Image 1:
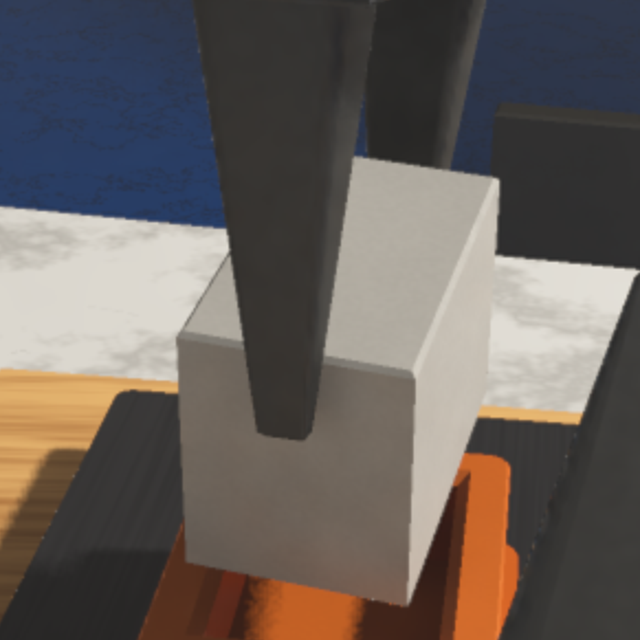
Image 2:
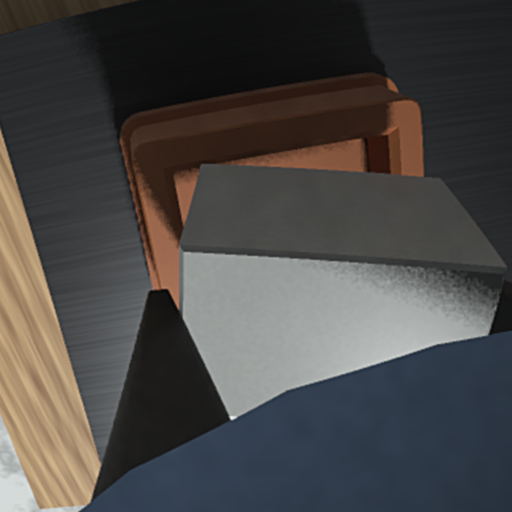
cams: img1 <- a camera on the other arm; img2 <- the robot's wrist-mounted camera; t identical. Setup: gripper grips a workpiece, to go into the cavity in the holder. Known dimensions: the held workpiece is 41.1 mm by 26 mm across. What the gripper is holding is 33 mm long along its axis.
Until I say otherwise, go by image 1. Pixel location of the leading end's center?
(345, 475)

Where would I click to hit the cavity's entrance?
(340, 545)

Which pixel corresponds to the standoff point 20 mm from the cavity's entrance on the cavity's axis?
(345, 396)

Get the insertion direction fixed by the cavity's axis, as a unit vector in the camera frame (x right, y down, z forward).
[-0.04, 0.93, 0.36]

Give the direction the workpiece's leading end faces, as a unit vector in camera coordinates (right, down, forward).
[-0.02, 0.84, 0.54]

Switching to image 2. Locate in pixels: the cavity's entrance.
(294, 222)

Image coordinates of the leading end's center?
(317, 239)

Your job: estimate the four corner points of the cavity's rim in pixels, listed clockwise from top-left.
(173, 174), (391, 136), (395, 266), (197, 303)

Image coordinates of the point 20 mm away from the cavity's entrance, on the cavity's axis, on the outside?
(327, 270)

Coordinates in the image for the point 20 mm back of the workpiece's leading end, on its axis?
(328, 299)

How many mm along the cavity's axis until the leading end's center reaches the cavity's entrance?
9 mm

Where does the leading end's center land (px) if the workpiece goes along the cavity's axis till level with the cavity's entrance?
(304, 221)

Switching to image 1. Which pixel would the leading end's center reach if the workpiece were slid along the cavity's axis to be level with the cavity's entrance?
(342, 538)

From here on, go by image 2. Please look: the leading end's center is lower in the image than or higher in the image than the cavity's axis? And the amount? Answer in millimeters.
0 mm

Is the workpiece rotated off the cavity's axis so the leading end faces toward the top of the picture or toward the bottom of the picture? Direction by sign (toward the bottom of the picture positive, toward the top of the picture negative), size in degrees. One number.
-3

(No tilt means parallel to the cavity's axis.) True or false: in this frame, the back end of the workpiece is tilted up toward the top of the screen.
False

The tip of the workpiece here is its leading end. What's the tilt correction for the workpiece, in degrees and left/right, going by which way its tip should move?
12° left

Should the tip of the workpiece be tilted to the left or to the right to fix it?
The tip should be tilted to the left.

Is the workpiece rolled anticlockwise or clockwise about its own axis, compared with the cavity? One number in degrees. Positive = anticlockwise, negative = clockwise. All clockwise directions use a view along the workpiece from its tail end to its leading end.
-9
